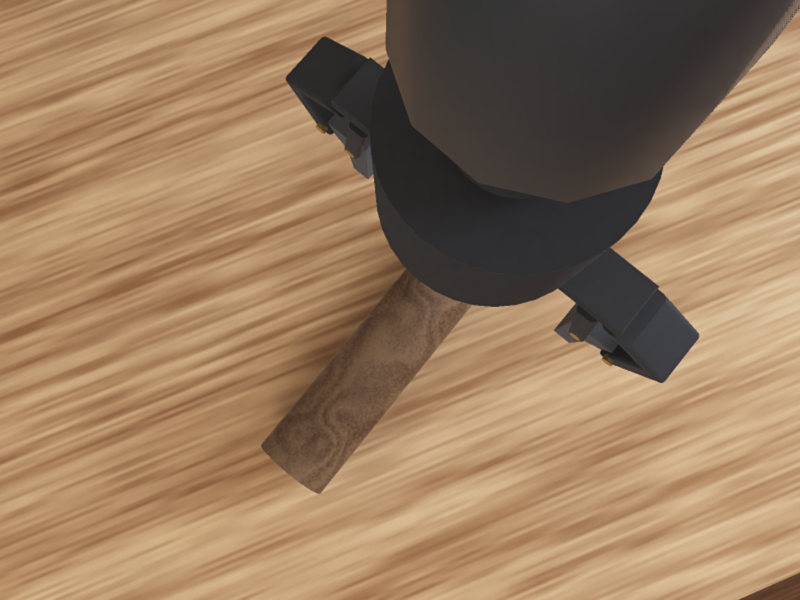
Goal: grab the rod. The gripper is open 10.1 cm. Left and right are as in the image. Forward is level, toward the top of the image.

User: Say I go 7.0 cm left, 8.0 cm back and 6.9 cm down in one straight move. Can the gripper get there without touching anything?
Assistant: No.
